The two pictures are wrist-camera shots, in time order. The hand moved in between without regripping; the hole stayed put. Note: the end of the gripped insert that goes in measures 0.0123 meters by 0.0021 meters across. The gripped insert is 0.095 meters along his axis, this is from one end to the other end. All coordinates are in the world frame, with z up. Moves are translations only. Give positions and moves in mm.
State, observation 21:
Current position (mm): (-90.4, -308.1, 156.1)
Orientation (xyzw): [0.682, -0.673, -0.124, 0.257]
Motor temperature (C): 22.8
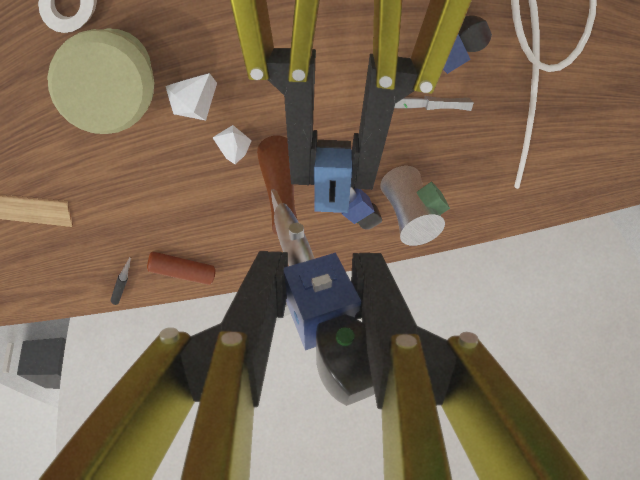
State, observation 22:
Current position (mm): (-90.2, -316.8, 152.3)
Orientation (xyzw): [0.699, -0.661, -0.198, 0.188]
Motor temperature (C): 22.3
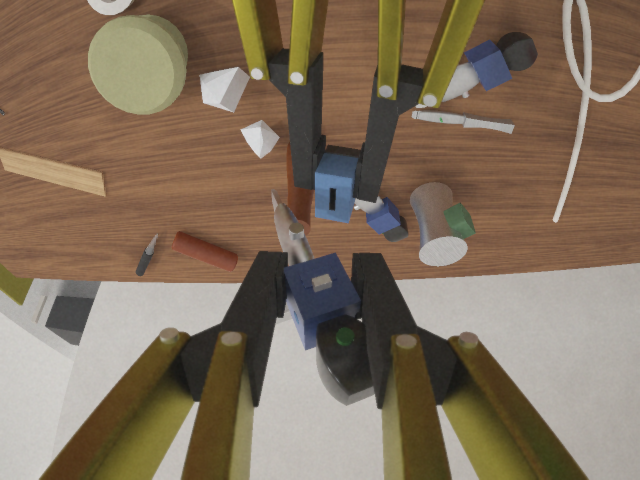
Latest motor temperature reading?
22.3 C
